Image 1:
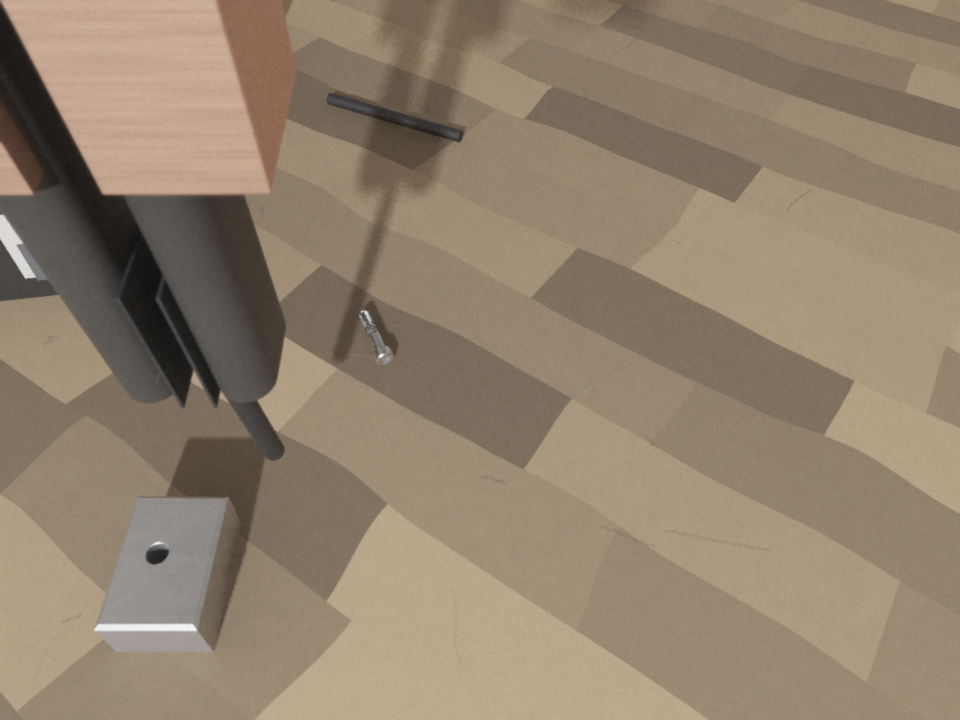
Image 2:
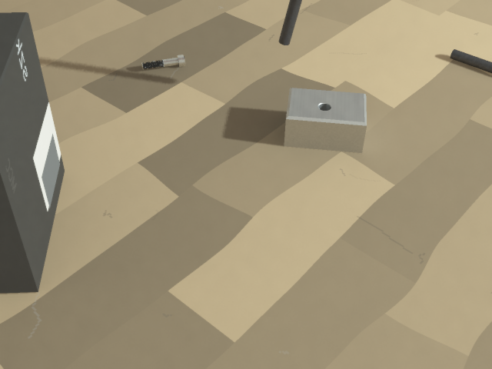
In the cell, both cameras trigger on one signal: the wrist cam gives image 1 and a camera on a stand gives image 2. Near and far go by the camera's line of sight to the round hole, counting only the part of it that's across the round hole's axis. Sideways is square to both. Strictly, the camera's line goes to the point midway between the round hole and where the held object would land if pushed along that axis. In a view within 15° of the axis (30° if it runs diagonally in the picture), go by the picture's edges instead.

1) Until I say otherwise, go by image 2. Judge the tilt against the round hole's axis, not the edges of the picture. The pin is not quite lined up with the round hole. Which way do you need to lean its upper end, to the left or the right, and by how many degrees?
To the left, 11°
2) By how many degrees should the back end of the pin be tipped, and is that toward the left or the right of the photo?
11°, toward the left.
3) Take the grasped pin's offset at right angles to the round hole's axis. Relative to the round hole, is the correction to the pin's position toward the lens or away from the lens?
Toward the lens
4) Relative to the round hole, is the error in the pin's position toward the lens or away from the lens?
Away from the lens
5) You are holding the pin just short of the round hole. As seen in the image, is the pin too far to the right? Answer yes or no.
No
